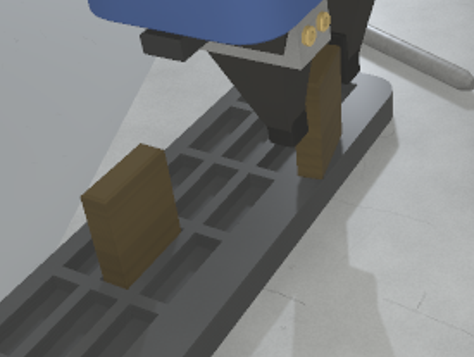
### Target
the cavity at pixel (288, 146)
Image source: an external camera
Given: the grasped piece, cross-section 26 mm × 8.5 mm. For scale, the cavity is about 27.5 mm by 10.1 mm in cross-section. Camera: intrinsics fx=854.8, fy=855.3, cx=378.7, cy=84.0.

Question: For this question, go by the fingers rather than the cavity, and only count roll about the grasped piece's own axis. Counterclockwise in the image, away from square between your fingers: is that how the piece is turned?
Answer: Yes
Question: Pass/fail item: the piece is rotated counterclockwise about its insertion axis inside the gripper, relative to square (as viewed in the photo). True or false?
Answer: True
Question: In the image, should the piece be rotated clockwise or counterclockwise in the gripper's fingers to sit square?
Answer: clockwise
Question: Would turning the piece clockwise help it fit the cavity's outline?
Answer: Yes.
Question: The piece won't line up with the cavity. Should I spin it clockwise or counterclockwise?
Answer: Spin it 13° clockwise.
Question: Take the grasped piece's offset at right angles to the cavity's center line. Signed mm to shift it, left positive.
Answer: 10.6 mm
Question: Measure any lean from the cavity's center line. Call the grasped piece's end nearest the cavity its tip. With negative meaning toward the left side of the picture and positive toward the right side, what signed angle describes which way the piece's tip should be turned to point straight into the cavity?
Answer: +2°
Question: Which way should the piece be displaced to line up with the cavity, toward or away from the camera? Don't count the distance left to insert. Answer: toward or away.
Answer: away
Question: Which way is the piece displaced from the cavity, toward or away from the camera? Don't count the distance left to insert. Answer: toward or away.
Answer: toward
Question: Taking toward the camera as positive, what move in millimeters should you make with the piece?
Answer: -8.0 mm
